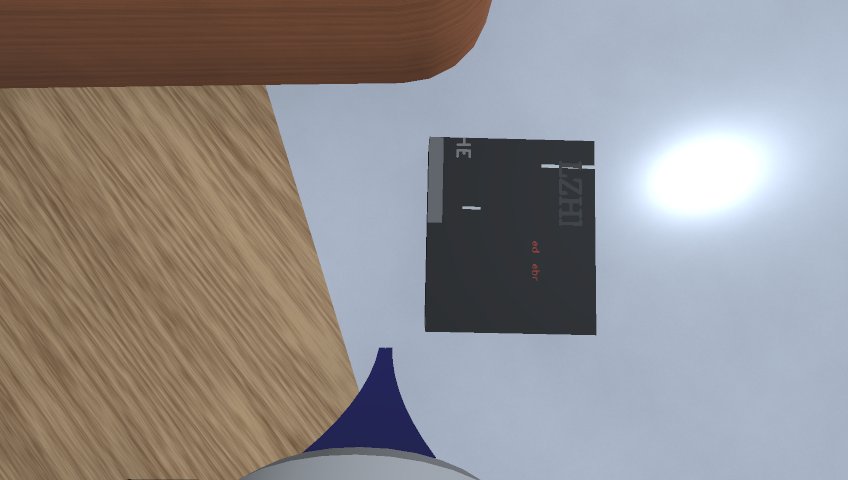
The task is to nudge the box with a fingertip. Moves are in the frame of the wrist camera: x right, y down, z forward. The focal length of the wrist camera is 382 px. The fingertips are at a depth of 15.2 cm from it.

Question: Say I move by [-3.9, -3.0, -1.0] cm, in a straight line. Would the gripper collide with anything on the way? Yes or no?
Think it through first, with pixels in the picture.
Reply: Path of the gripper's tip: [386, 360] to [279, 287]
Height above the table: 0.7 cm to 1.9 cm
Nothing is in the way.
Answer: No

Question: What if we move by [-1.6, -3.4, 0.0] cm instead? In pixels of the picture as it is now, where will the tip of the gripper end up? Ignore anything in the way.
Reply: [347, 274]
